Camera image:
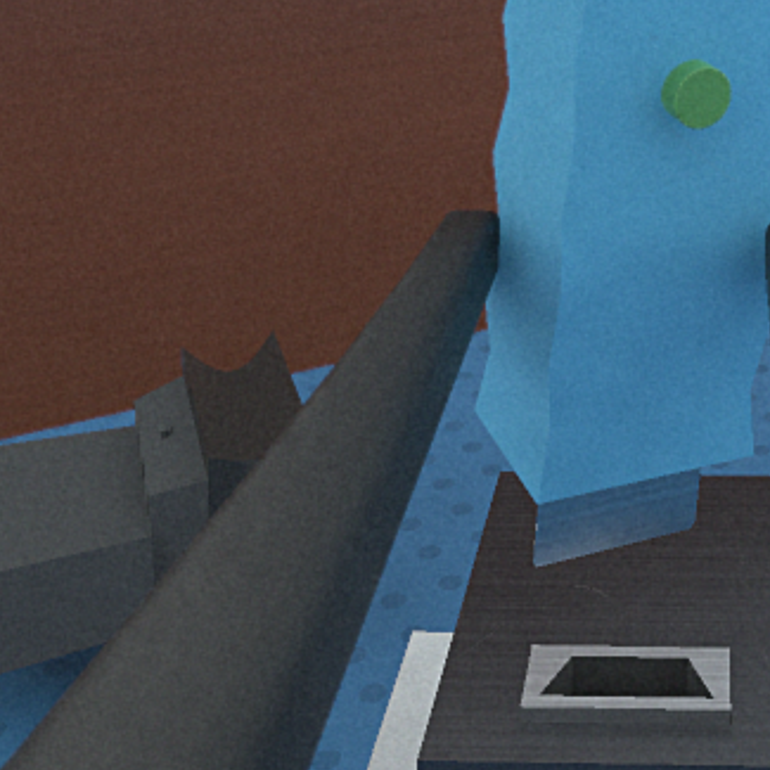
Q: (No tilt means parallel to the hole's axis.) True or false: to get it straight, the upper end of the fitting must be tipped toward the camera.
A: False

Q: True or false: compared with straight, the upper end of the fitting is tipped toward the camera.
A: True

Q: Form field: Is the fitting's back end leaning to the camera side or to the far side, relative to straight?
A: The back end leans 3° to the camera side.

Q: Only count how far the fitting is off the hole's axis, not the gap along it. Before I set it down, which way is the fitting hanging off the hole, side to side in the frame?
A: Left

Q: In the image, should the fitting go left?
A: No

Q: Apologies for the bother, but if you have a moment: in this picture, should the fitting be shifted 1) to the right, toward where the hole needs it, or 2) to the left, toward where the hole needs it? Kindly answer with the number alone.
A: 1

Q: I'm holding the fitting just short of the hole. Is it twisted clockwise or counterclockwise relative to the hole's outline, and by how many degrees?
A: Counterclockwise, 29 degrees.

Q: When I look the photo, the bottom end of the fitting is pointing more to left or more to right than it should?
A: left

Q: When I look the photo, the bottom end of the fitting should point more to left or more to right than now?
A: right

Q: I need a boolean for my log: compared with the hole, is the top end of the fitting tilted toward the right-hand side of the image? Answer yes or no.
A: yes

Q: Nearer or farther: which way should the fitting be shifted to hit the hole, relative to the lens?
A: Farther

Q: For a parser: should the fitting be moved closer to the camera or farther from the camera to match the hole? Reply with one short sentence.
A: It should be moved farther from the camera.
